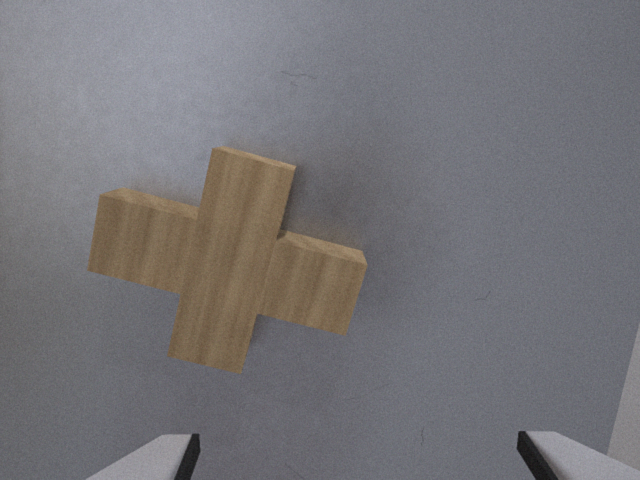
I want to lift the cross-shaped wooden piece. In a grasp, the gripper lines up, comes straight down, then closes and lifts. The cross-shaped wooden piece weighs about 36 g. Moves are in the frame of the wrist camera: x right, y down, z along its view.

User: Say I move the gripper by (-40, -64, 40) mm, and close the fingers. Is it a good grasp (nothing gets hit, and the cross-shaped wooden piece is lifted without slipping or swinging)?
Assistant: Yes.
